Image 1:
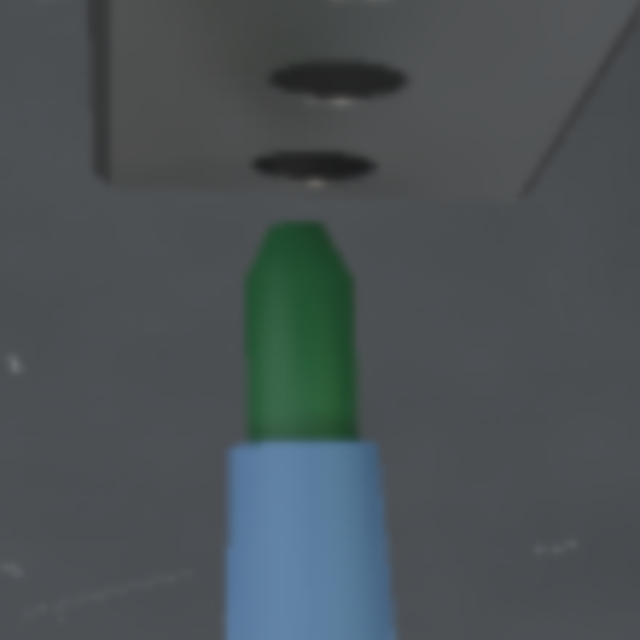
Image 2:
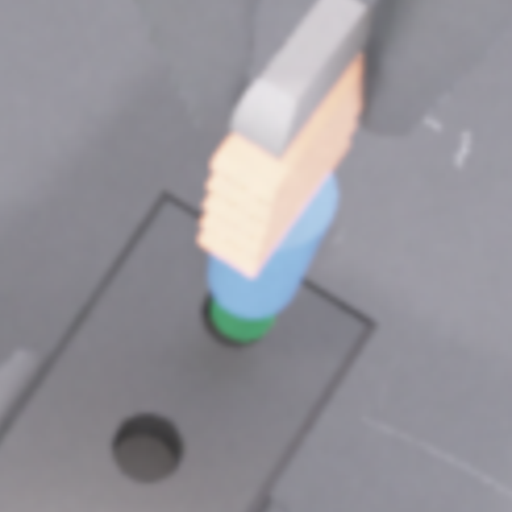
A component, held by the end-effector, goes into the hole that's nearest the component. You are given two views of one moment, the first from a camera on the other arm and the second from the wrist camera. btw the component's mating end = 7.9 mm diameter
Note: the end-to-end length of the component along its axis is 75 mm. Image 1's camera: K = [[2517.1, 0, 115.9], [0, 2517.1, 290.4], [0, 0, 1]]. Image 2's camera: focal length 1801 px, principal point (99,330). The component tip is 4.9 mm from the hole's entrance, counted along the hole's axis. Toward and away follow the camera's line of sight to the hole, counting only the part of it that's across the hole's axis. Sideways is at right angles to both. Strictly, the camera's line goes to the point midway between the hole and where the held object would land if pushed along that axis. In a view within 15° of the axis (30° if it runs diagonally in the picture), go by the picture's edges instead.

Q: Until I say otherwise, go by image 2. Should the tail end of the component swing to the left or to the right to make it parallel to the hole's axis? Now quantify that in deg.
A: 2.7° right
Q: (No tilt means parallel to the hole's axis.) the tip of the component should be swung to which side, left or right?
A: left
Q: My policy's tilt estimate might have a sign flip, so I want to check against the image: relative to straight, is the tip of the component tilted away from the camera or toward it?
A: The tip is tilted toward the camera.
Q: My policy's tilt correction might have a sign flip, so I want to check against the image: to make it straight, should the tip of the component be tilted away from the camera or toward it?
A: The tip should be tilted away from the camera.
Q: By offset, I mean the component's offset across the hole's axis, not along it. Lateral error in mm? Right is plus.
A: 0.9 mm
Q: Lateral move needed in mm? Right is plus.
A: -0.9 mm
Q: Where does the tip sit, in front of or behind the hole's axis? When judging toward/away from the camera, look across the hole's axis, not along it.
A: in front
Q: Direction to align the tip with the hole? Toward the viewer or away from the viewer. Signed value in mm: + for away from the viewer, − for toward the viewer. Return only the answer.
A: 2.1
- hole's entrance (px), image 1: (314,167)
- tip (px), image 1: (296,226)
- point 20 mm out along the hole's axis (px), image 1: (308,436)
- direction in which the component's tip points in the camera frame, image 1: [-0.02, -0.99, 0.15]
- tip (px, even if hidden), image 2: (241,320)
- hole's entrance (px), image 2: (236,313)
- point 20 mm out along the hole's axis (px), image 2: (253,271)
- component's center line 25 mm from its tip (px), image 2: (259,249)
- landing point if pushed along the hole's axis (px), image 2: (237,330)
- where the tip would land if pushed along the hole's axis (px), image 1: (298,160)
